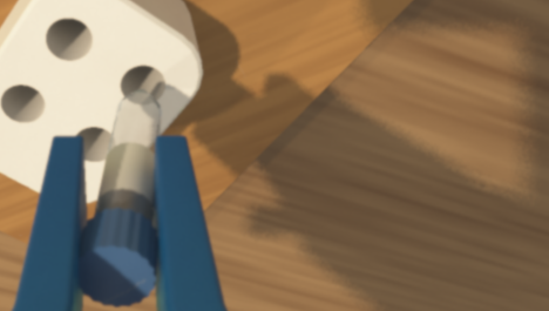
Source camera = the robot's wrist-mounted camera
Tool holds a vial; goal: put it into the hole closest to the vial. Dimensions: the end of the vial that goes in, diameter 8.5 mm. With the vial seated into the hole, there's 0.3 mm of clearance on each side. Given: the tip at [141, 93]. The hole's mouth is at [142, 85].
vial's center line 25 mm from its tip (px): [131, 165]
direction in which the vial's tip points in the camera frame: [0.10, -0.49, 0.87]
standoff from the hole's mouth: 1.9 mm
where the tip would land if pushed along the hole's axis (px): [141, 89]
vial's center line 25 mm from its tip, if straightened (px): [146, 169]
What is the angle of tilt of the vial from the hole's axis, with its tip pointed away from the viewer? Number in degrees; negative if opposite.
2
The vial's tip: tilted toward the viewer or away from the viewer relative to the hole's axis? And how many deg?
away, 2°
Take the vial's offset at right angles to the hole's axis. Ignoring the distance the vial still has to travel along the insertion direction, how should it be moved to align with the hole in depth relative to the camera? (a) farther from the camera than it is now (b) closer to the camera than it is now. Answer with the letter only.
b
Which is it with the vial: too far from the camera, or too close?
Too far from the camera, 0.8 mm.
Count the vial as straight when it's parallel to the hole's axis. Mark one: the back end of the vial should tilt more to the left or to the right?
right
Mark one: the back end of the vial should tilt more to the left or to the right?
right
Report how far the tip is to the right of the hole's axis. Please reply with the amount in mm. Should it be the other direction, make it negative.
-0.3
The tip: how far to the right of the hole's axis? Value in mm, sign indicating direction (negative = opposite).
-0.3
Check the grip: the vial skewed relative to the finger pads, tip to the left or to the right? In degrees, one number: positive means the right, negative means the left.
6
